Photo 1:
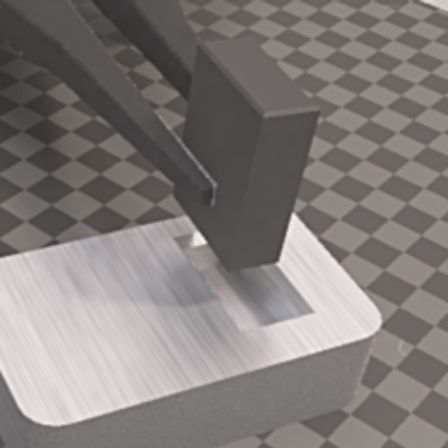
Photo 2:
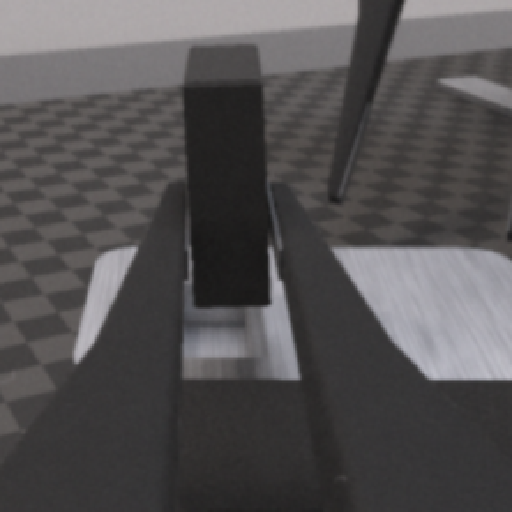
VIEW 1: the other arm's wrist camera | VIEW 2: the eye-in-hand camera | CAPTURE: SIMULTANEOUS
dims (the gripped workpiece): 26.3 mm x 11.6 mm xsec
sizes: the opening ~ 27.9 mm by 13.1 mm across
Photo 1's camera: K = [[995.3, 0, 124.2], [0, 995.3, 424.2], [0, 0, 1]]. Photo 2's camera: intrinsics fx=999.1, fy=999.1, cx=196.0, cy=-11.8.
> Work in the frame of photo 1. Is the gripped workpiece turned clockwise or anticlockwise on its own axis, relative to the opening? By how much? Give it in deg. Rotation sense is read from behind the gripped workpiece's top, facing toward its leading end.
clockwise, 2°
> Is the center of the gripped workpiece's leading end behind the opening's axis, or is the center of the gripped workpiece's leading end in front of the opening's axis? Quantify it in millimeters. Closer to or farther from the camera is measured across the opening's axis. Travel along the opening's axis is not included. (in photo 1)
behind, 2.1 mm
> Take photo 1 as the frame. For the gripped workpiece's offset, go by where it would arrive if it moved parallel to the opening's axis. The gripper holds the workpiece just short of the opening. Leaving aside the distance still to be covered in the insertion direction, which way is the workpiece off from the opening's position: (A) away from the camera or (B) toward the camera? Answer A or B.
A
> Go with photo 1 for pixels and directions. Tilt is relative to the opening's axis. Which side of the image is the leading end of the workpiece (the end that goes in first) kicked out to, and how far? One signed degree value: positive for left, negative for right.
2°
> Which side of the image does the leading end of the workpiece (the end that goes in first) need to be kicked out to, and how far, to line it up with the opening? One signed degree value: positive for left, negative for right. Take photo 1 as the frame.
-2°
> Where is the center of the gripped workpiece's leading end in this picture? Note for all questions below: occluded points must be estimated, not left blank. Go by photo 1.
(223, 230)
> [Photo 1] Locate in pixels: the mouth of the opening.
(242, 274)
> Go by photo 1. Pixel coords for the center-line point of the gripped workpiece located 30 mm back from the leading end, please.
(252, 97)
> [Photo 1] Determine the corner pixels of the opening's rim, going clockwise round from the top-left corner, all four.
(185, 241), (238, 228), (303, 308), (246, 324)
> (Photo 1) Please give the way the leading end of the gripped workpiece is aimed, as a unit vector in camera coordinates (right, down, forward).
[-0.11, 0.67, 0.73]
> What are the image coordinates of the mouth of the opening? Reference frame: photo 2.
(211, 309)
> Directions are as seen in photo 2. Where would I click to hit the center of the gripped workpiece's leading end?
(232, 271)
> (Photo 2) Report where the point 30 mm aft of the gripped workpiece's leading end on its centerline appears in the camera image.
(224, 91)
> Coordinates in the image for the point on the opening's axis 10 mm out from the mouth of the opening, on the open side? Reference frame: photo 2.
(211, 252)
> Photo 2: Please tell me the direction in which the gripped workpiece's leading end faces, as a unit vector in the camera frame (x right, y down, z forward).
[0.05, 0.99, 0.15]
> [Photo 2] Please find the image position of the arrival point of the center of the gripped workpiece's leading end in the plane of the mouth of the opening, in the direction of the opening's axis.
(231, 322)
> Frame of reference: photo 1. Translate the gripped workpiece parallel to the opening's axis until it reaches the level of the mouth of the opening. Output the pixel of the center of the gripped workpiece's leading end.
(218, 263)
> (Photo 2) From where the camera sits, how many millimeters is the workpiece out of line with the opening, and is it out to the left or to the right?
3.4 mm, to the right
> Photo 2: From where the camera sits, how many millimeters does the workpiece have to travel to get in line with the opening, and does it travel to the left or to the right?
3.4 mm, to the left
